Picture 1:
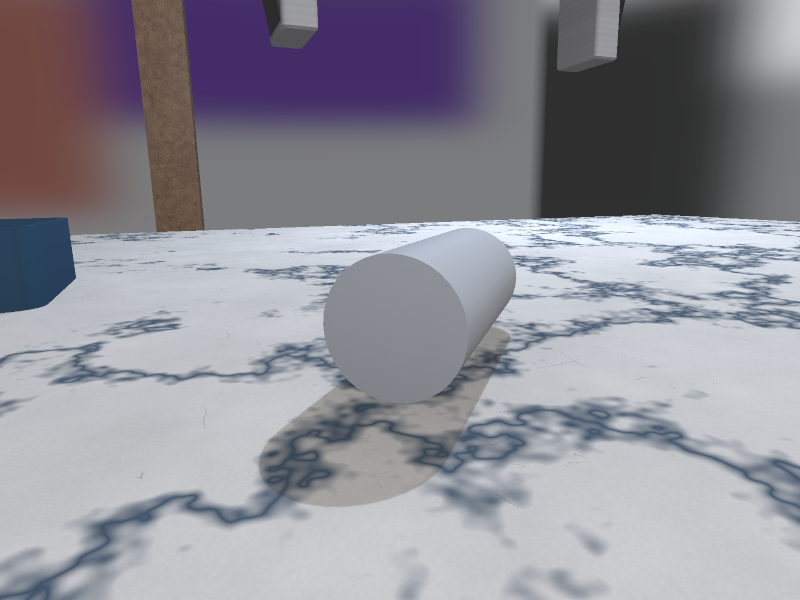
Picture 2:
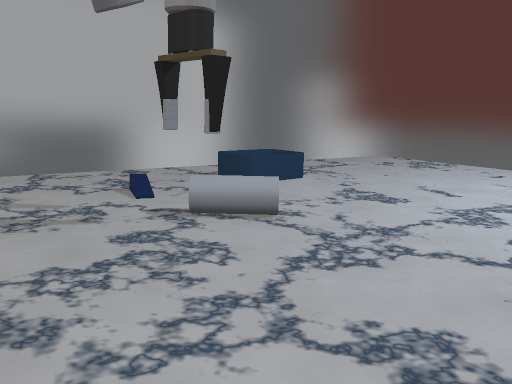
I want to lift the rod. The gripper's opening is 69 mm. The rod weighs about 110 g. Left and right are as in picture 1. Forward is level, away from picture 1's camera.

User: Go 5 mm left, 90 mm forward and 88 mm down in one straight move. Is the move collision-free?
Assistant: No.
